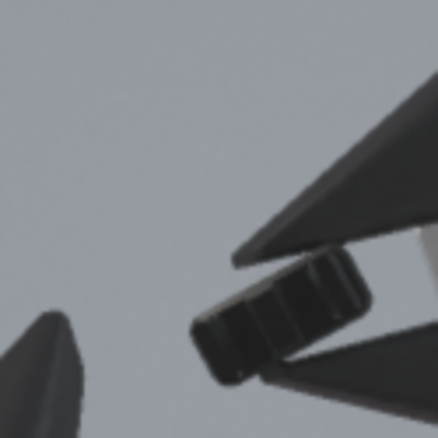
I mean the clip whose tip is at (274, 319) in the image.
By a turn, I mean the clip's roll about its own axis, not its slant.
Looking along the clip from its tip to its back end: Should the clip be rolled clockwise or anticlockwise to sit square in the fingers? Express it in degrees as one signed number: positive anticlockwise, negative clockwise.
-15
